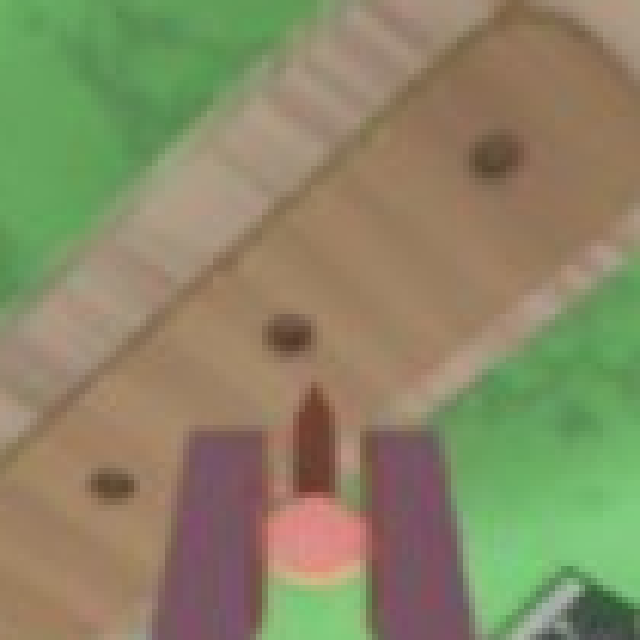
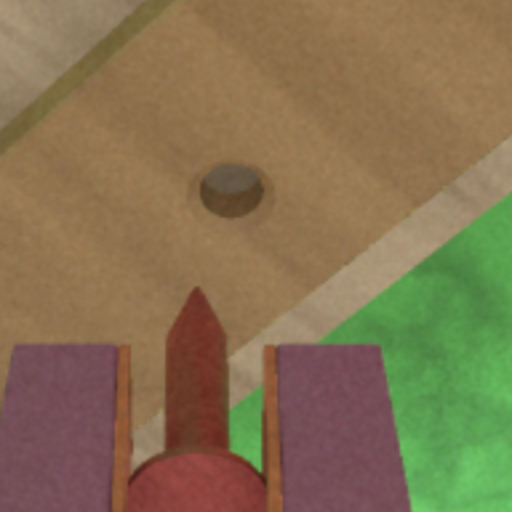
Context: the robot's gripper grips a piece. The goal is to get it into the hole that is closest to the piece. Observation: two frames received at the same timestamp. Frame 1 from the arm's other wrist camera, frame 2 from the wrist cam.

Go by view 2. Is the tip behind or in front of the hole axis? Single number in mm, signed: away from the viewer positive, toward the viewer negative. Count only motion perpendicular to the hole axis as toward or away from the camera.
1.1
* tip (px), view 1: (314, 384)
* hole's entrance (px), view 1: (291, 336)
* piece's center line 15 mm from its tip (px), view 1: (314, 463)
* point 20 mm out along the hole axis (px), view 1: (289, 434)
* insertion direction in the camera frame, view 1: [0.00, -0.63, 0.78]
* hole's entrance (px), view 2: (231, 197)
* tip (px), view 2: (196, 290)
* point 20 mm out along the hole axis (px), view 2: (234, 336)
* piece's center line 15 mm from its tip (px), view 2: (196, 402)
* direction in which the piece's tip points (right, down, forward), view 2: [0.00, -0.63, 0.78]
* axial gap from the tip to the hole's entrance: 11.9 mm
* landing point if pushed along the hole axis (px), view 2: (196, 209)
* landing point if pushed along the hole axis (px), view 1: (314, 328)
